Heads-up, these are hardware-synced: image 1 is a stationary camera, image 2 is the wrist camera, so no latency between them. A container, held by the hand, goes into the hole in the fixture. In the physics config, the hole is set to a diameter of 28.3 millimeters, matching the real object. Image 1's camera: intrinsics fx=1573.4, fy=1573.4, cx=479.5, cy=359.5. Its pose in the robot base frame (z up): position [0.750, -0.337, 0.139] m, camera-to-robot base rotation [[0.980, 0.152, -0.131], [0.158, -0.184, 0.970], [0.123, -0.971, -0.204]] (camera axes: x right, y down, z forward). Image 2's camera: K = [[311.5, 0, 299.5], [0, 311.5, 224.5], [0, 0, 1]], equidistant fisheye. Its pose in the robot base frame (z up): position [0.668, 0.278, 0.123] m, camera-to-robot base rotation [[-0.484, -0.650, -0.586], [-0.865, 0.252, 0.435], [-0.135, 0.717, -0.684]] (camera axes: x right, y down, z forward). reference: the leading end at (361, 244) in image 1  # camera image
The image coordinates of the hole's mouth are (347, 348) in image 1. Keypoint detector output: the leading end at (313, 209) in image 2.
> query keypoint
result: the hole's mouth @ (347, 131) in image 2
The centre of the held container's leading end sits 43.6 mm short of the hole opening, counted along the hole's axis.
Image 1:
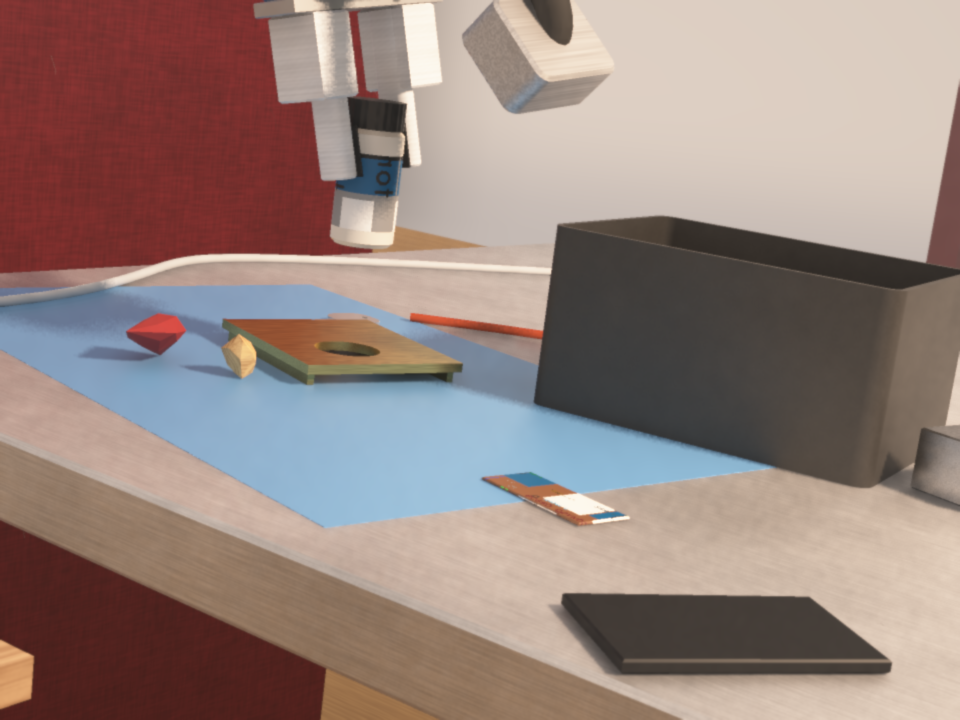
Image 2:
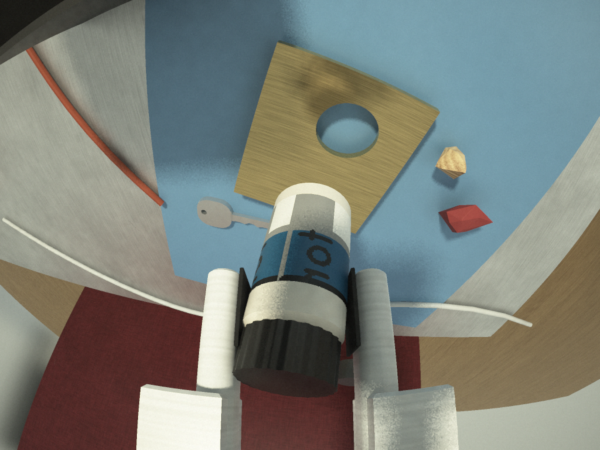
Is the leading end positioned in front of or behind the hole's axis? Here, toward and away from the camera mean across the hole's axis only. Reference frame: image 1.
behind
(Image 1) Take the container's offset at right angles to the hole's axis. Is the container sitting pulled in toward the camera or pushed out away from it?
Pushed out away from the camera, 13.4 mm.
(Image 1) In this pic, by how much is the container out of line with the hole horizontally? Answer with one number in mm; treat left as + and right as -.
-1.0 mm
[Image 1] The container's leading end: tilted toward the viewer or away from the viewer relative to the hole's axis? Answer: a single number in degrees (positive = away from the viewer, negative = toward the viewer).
-0.1
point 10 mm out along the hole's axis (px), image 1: (349, 325)
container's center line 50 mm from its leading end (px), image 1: (373, 127)
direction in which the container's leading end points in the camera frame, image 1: [-0.12, 0.97, 0.20]
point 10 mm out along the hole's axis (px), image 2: (347, 143)
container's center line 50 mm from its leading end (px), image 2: (291, 342)
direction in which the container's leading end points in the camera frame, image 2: [0.14, -0.72, 0.68]
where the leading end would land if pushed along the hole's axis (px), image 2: (322, 145)
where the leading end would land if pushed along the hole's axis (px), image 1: (350, 342)
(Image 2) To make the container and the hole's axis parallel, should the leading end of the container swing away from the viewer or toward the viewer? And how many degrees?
0.0°
